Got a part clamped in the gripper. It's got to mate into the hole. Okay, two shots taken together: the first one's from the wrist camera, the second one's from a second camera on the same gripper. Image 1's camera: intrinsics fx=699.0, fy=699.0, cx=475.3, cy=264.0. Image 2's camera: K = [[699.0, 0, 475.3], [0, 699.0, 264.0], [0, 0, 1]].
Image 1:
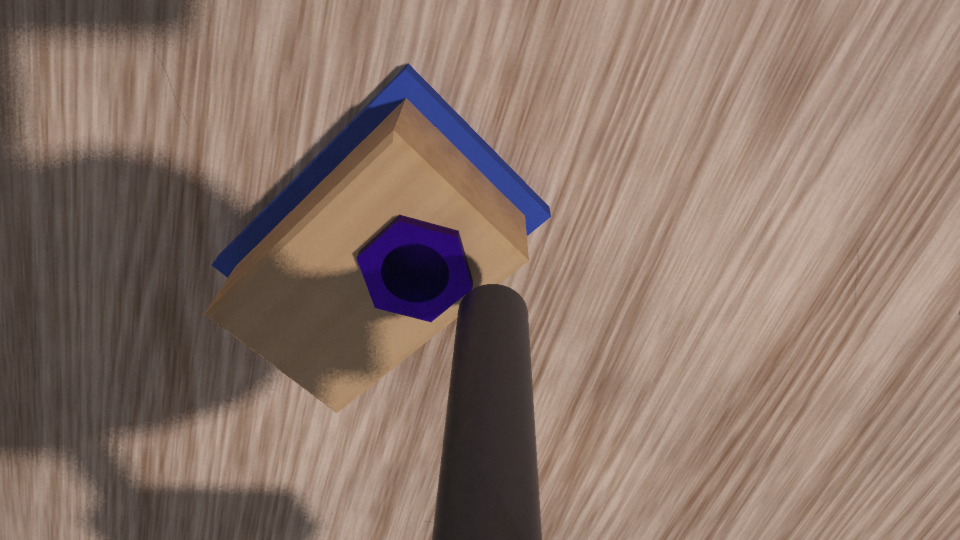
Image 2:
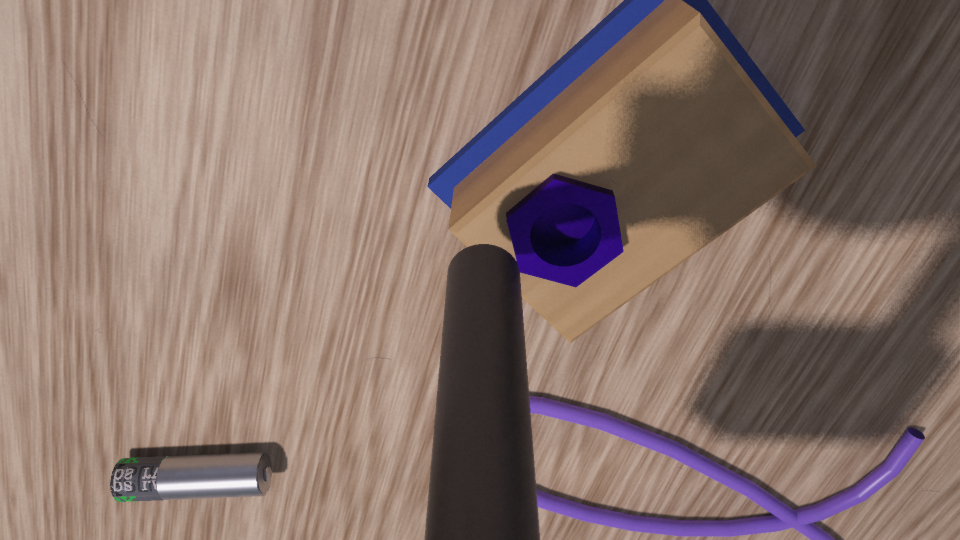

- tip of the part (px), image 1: x=492, y=314
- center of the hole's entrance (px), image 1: x=415, y=273
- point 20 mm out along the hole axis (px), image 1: x=405, y=322
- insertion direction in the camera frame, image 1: [0.02, -0.49, 0.87]
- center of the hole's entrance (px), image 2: x=565, y=235
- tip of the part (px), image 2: x=483, y=275
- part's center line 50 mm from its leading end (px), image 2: x=482, y=465
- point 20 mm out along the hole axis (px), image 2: x=574, y=281
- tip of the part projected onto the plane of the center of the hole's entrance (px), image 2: x=484, y=236
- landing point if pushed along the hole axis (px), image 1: x=493, y=273
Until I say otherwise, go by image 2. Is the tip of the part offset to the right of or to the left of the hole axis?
left
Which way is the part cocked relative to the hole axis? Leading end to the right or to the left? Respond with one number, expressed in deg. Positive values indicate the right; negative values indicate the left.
0
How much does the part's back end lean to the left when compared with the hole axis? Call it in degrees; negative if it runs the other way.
0
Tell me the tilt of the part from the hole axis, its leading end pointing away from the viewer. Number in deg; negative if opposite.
-3
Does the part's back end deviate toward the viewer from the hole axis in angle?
no
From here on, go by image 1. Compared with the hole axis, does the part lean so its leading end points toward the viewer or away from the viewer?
away
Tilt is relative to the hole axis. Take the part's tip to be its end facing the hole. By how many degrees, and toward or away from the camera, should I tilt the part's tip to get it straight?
3 degrees, toward the camera.
